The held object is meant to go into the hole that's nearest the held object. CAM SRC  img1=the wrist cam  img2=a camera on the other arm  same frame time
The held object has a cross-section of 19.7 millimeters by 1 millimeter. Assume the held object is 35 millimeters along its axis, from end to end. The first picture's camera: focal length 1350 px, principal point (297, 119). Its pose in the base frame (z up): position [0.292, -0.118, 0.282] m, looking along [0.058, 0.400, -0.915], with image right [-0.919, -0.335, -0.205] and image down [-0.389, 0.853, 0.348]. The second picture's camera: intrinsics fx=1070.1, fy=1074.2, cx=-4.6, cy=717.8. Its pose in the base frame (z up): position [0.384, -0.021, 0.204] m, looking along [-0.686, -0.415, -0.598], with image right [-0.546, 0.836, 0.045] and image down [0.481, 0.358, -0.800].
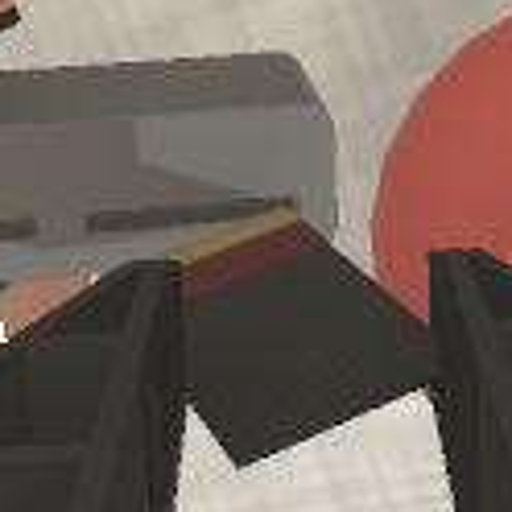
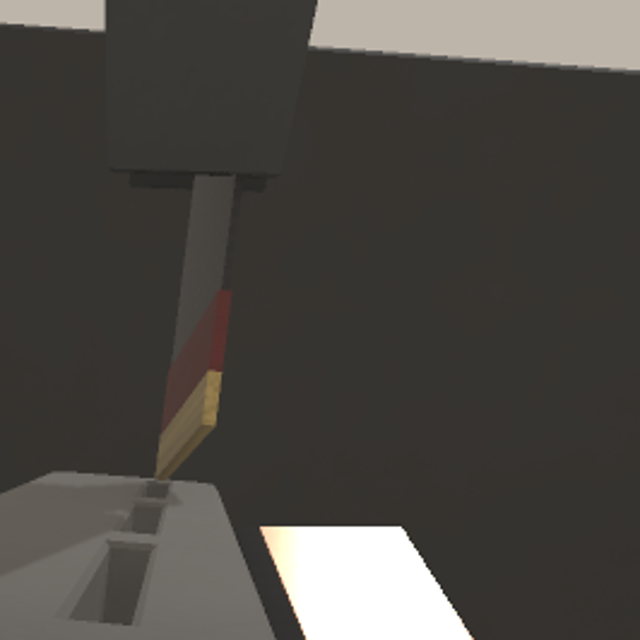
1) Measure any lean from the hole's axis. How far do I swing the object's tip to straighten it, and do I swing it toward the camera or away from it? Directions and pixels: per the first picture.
2.5°, away from the camera
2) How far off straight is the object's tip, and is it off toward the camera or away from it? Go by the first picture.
2.5°, toward the camera
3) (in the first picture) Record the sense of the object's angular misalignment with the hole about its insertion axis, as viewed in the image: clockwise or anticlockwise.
anticlockwise
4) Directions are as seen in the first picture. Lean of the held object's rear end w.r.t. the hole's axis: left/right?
Right
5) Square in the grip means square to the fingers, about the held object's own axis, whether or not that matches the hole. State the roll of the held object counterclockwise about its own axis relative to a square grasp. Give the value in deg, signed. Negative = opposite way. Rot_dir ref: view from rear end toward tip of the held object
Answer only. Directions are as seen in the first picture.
9.7
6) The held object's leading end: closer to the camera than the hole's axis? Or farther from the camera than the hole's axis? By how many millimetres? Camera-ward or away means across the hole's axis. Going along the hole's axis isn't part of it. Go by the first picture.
2 mm farther
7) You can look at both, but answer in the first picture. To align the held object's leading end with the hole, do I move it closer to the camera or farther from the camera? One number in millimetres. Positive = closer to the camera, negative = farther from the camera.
2
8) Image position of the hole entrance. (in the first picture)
(192, 215)
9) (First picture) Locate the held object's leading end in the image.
(194, 244)
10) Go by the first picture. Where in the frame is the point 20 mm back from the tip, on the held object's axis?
(277, 330)
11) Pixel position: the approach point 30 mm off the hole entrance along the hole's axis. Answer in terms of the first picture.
(219, 358)
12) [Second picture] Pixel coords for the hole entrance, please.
(155, 488)
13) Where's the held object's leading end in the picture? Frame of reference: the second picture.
(181, 455)
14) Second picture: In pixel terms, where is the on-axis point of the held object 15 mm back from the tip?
(204, 276)
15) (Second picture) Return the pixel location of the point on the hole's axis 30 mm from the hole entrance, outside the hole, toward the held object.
(198, 89)
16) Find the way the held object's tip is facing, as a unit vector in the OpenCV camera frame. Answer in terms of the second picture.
[-0.12, 0.99, 0.01]
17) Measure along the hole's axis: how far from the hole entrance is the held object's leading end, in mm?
3 mm
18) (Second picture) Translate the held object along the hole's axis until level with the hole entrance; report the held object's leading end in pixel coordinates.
(177, 490)
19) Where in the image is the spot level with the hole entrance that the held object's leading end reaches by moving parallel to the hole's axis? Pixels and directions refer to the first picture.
(192, 233)
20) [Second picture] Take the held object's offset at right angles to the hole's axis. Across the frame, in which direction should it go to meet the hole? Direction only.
left
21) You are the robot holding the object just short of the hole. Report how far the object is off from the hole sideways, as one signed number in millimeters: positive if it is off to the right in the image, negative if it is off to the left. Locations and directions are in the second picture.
+2 mm
